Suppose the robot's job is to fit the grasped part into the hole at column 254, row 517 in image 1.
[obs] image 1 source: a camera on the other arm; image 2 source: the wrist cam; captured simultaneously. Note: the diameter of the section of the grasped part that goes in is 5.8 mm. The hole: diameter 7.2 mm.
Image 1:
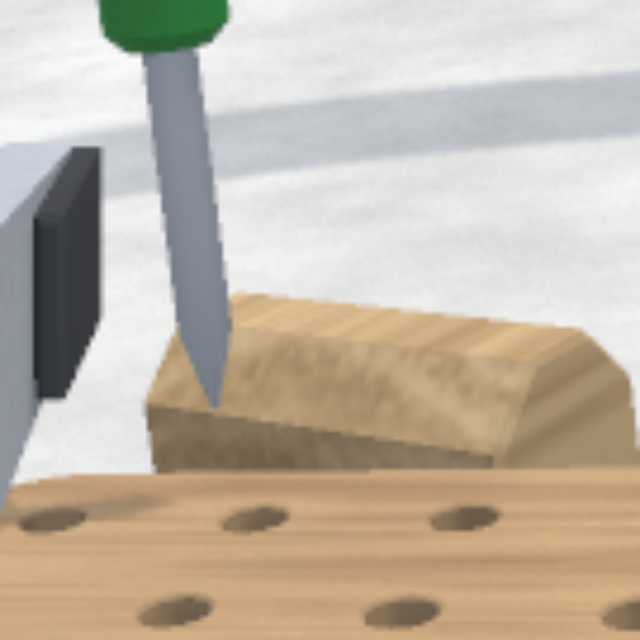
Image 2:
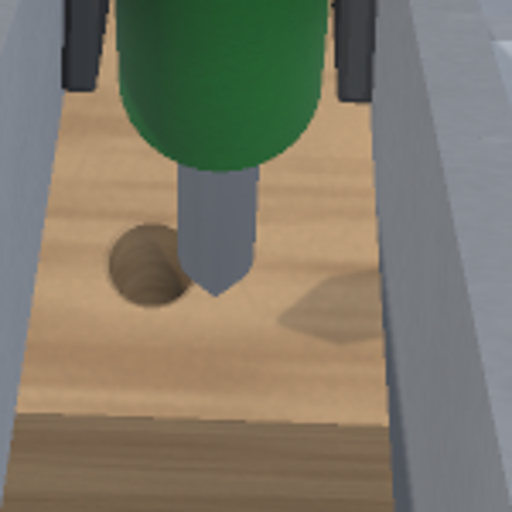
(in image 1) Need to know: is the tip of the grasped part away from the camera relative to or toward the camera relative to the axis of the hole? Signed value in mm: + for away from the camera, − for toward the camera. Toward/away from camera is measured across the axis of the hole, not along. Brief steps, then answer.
Image 1: tip at (215, 407), hole at (254, 517)
Image 2: tip at (215, 291), hole at (152, 262)
Let g be the gap along the axis, d the offset away from image 1's camera, and s the offset to the right in image 1
s ≈ -2.4 mm
In image 1 it looks 12.0 mm out along the axis: 0.94 g + 0.35 d = 12.0
In image 2 it looks -2.3 mm out along the axis: 0.37 g - 0.87 d - 0.31 s = -2.3
Solving: g = 9.9 mm, d = 7.7 mm
Answer: 7.7

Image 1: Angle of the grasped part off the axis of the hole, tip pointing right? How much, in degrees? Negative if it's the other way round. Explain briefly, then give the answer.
Tip at (215, 407)
30 mm back along its center line: (179, 131)
If it were straight, that would be at (175, 134)
The difference has a component of 4.1 px right
At about 9.63 px/mm, that's 4.1 / 9.63 = 0.4 mm
Its rear end leans asin(0.4 / 30) = 1° that way, so its tip points left
Answer: -1

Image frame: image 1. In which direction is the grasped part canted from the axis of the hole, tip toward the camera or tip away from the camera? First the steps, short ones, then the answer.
If it were straight, the grasped part would be seen about 72° from end-on
It's seen about 73° from end-on
Its rear end leans 73 - 72 = 1° away from the camera, so its tip points toward the camera
Answer: Toward
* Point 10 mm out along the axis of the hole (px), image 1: (241, 426)
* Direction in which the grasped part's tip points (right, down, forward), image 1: [0.11, 0.98, 0.15]
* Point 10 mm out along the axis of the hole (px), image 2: (151, 214)
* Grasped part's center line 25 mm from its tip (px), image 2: (218, 169)
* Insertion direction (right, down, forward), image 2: [0.02, 0.55, 0.83]
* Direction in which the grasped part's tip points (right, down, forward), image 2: [0.02, 0.53, 0.85]
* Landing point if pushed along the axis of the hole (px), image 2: (214, 337)
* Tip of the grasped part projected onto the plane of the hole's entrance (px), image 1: (227, 495)

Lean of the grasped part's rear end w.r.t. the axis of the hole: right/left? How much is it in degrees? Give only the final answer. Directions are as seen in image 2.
0°
